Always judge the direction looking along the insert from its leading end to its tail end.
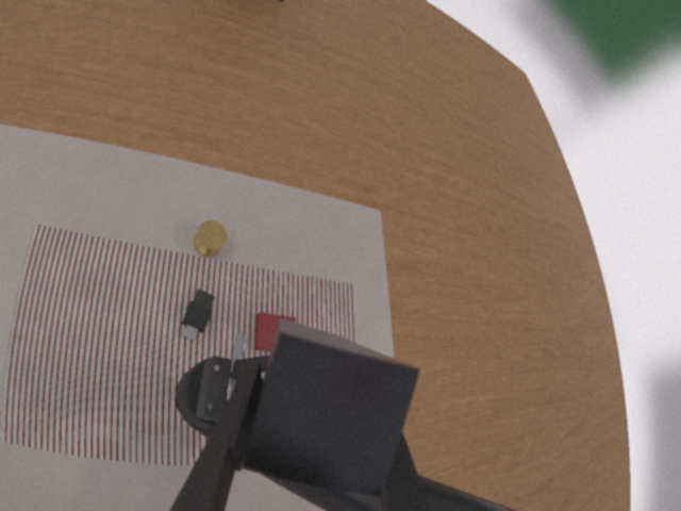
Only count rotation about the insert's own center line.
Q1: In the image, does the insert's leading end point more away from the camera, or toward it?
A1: Away
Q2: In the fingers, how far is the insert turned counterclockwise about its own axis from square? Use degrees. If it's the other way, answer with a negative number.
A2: 16
